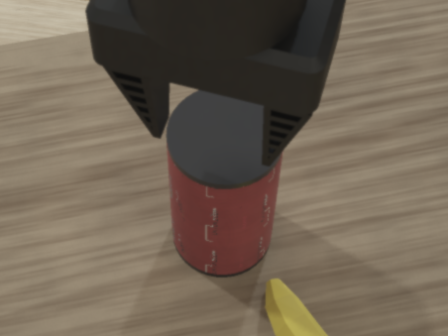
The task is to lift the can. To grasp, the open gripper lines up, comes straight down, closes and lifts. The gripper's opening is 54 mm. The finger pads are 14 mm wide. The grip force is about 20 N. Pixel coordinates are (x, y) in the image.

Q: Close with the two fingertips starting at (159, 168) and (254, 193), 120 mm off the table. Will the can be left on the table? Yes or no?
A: Yes
